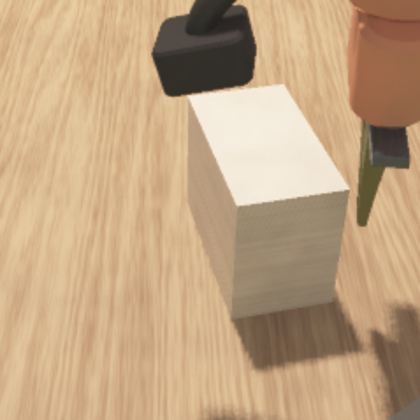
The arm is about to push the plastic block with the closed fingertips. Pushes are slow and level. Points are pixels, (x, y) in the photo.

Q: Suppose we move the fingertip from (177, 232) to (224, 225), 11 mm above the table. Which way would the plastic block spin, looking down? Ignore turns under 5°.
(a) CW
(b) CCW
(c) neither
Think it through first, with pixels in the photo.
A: In the photo, it goes mostly right.
The center of mass is at (258, 196). Projected to the push's height, it's at (255, 234).
The push's line passes above the center of mass.
Pushing right, above the center of mass, turns it clockwise.
Answer: a
